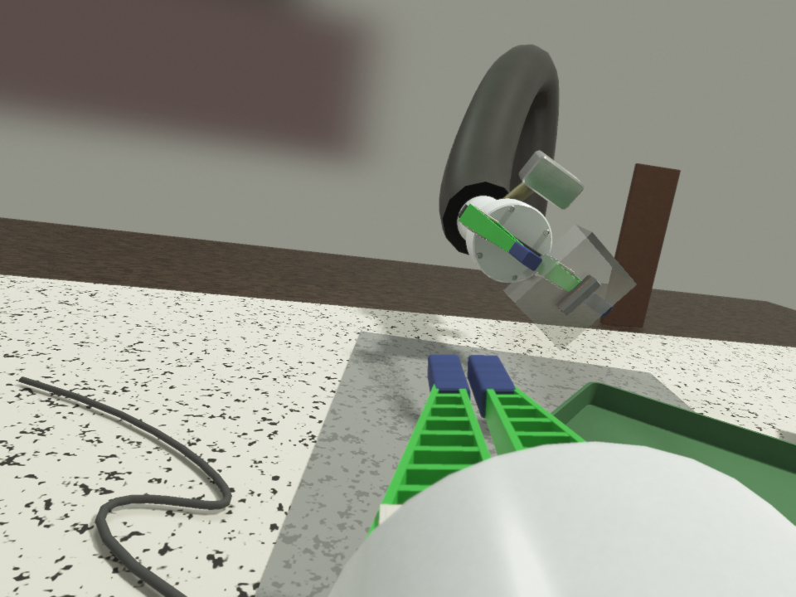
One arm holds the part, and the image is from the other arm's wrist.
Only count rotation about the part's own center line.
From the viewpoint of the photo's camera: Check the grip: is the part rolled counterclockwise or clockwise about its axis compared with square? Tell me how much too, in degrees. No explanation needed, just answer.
Clockwise, 13°
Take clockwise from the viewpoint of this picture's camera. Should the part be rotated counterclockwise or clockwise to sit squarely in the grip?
Counterclockwise
